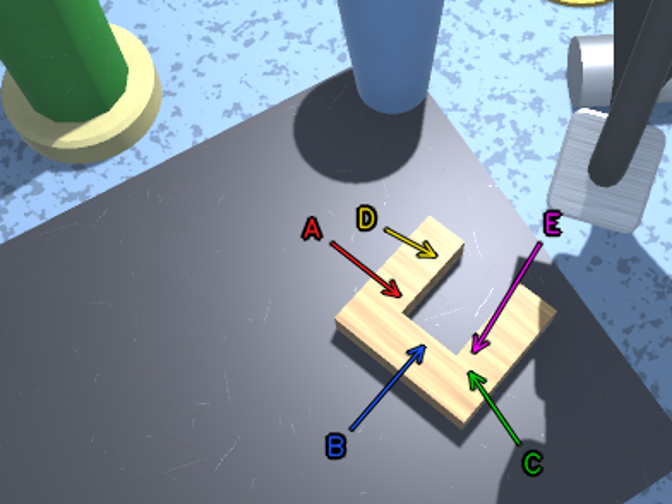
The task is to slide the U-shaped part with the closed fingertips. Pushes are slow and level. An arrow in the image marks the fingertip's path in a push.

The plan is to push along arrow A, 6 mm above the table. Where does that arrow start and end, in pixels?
From [332, 243] to [398, 295]

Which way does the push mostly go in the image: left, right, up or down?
right

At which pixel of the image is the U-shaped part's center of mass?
[439, 326]

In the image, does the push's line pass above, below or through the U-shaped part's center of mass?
Through it

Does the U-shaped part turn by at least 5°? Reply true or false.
false
